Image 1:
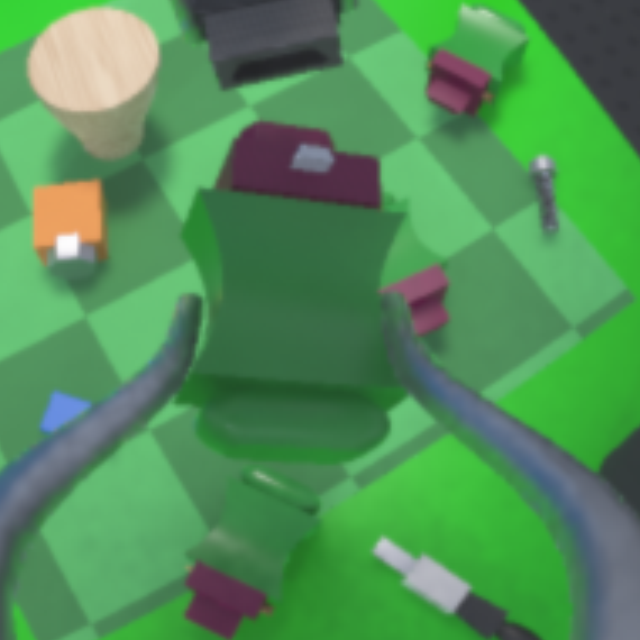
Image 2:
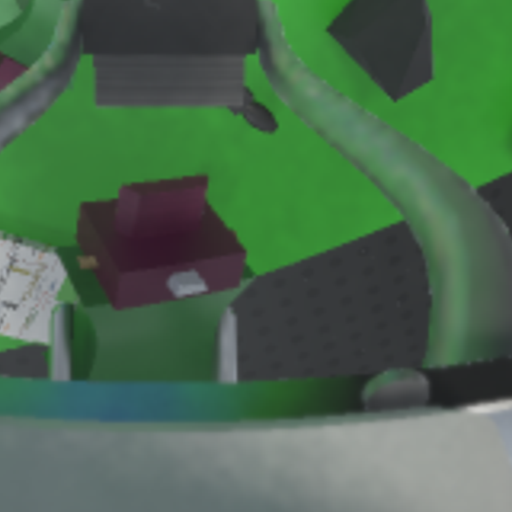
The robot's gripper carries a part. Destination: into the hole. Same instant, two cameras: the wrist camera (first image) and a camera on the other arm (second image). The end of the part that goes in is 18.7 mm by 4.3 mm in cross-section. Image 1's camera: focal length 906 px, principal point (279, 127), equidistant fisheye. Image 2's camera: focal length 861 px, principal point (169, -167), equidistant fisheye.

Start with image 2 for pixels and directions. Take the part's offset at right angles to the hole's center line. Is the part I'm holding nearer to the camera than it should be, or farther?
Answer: It's nearer than it should be.
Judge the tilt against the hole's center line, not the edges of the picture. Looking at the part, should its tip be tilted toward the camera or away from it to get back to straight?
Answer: toward
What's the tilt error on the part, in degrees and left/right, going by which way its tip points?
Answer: 8° right
